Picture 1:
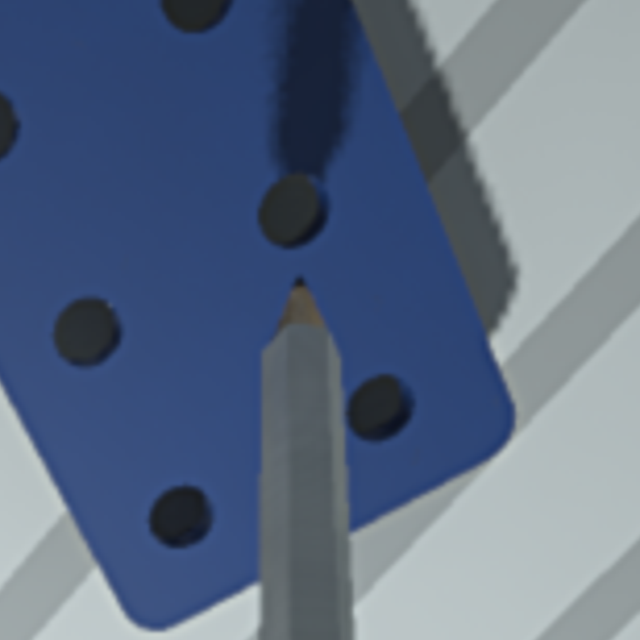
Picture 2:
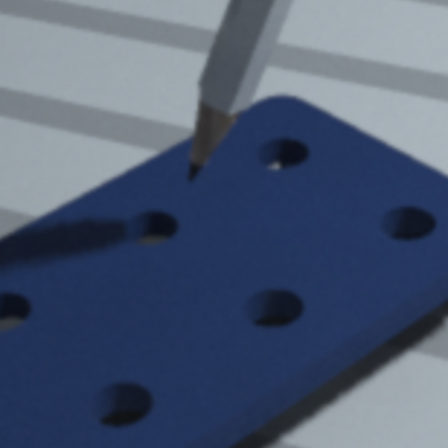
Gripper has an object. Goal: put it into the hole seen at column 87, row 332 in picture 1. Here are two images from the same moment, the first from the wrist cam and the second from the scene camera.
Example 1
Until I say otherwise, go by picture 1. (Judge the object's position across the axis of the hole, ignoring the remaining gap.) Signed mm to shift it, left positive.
27.3 mm
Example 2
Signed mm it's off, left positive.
-27.3 mm
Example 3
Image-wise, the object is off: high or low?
High
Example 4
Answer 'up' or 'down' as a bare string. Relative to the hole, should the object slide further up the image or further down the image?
down
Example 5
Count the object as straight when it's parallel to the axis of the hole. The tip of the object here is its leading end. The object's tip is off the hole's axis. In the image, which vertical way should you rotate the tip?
Down
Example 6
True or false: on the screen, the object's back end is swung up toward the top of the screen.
False
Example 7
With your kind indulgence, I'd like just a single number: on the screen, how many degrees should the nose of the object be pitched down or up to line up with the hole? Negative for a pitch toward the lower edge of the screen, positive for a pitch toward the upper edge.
-18°
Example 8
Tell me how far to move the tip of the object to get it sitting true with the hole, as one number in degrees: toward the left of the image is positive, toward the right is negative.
12°
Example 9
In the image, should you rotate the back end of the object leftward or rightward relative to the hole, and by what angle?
Rightward, 12°
